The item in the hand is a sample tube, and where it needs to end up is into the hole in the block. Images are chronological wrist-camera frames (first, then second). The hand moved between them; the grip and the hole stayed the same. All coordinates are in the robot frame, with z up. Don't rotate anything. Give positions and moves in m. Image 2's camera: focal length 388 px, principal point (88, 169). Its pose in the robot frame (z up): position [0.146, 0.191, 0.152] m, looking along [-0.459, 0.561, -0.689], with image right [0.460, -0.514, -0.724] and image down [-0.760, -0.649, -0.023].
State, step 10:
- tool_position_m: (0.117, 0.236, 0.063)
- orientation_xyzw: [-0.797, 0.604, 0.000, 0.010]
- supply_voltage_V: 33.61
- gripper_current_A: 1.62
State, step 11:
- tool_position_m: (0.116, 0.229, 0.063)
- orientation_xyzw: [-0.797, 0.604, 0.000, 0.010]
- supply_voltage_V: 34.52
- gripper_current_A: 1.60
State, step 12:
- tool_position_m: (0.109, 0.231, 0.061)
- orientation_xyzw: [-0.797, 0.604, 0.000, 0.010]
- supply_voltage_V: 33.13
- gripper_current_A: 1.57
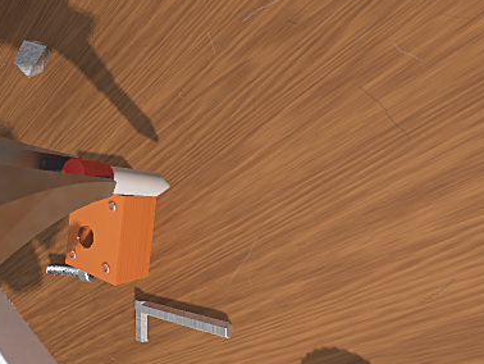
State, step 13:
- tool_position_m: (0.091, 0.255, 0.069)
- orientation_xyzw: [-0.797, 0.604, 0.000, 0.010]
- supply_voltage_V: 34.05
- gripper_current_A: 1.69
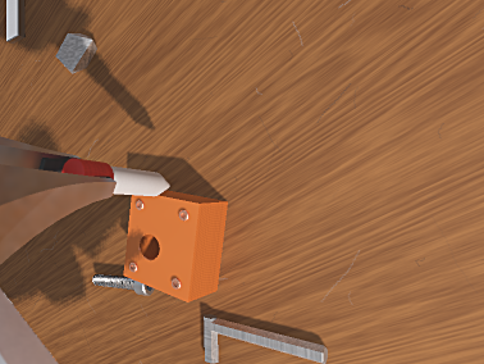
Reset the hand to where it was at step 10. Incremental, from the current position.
(0.026, -0.019, -0.006)
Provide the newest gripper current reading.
1.69 A
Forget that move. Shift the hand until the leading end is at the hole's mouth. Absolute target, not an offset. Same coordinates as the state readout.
(0.061, 0.250, 0.059)
